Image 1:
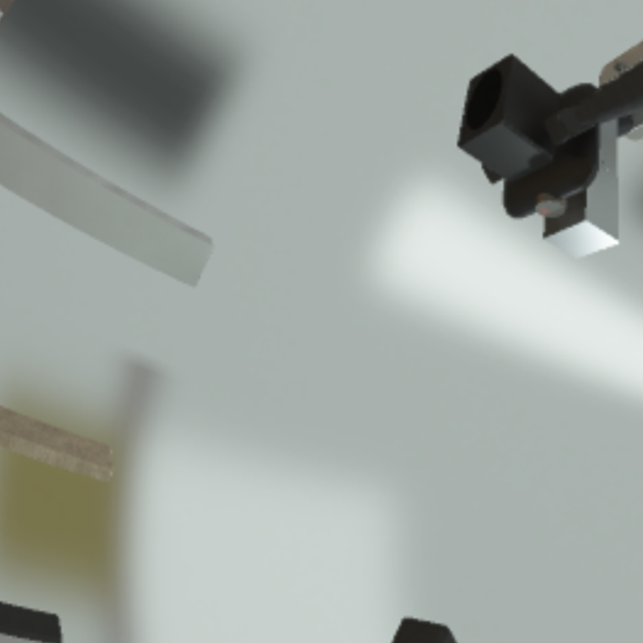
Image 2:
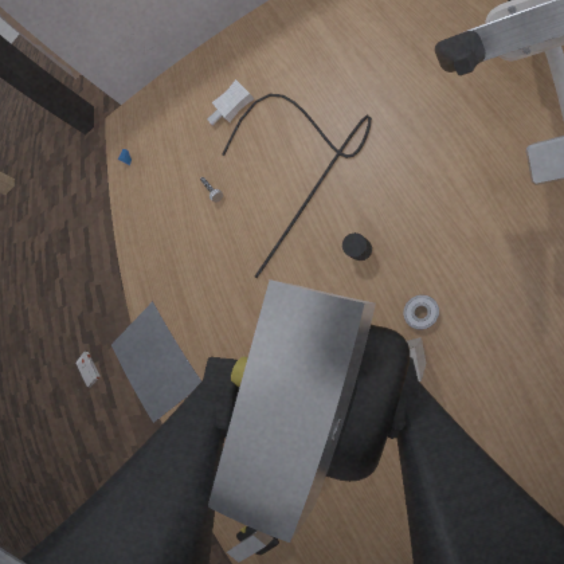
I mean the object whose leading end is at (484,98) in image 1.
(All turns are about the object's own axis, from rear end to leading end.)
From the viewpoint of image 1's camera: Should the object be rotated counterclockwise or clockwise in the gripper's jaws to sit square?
clockwise

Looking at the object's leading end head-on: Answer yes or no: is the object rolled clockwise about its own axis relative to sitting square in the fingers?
no

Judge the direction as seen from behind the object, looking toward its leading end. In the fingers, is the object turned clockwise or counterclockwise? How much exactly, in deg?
15° clockwise

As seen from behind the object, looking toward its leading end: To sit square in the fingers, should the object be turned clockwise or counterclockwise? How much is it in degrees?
15° counterclockwise
